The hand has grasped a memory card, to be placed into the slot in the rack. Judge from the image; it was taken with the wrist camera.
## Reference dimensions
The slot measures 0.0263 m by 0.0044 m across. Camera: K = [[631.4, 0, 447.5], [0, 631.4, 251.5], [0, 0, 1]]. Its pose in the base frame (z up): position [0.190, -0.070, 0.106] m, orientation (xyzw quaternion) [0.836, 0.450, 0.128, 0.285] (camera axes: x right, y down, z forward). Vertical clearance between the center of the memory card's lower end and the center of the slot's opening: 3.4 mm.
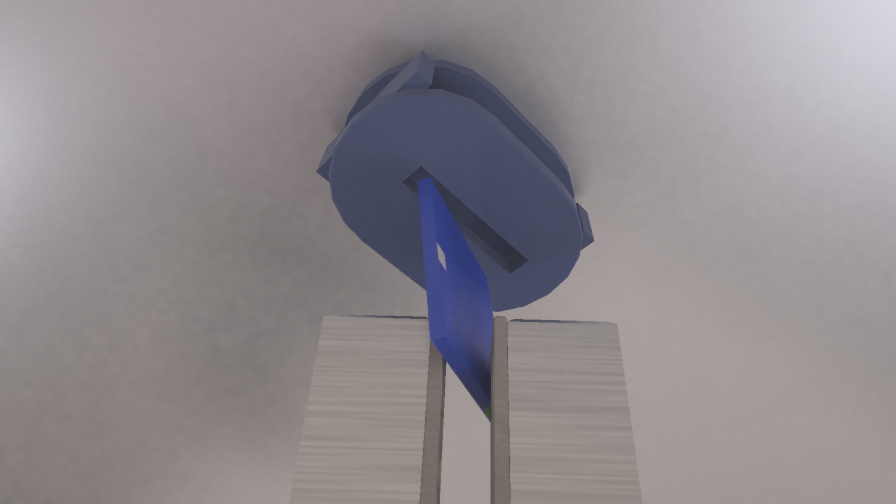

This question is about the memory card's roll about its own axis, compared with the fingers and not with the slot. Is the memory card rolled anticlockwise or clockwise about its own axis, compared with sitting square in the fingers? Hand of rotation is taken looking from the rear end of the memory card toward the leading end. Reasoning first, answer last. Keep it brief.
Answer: Across its leading end, its midline runs from [448, 234] to [460, 229]
Square in the fingers, that would run from [447, 232] to [460, 231]
So it's rolled about 23° anticlockwise
=> anticlockwise
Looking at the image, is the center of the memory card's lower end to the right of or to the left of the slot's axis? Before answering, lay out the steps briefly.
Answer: Leading end at [454, 231], slot at [468, 223]
Gap along the axis ≈ 3.4 mm
Pushed straight in, it lands at [454, 220]
Its miss has a component of 13.2 px to the left
Scale that way ≈ 5.88 px/mm
Offset = 13.2 / 5.88 = 2.2 mm
=> left
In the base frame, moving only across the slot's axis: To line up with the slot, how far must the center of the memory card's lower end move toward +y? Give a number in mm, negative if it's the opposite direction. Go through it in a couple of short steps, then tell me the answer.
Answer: Move to the right ≈ 2.2 mm, along [0.58, 0.81, 0.00]
Move away from the viewer ≈ 0.4 mm, along [0.81, -0.58, 0.00]
y: 2.2 × 0.81 + 0.4 × -0.58 = 1.6 mm
=> 1.6
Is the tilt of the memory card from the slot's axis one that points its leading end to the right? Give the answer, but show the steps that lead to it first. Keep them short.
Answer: Leading end at [454, 231]
30 mm back along its center line: [474, 378]
If it were straight, that would be at [445, 365]
The difference has a component of 29.5 px to the right
At about 7.77 px/mm, that's 29.5 / 7.77 = 3.8 mm
Its rear end leans asin(3.8 / 30) = 7° that way, so its leading end points to the left
=> no
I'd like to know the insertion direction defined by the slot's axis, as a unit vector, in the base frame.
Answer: [0.00, 0.00, -1.00]
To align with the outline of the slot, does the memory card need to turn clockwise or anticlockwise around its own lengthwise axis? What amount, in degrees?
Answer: anticlockwise, 22°
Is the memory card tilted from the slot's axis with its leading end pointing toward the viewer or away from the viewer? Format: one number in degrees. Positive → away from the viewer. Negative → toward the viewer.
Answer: -5
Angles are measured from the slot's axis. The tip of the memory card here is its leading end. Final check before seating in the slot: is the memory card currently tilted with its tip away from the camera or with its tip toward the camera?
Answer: It is tilted with its tip 5° toward the camera.
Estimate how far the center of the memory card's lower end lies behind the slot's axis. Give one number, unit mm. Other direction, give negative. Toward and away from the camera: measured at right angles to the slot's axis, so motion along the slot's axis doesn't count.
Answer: -0.4
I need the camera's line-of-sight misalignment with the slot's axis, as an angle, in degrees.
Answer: 34°
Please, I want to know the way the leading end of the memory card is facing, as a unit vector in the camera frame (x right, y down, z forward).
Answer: [-0.08, -0.66, 0.75]
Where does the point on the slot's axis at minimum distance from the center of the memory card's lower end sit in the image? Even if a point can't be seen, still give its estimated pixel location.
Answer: [467, 234]
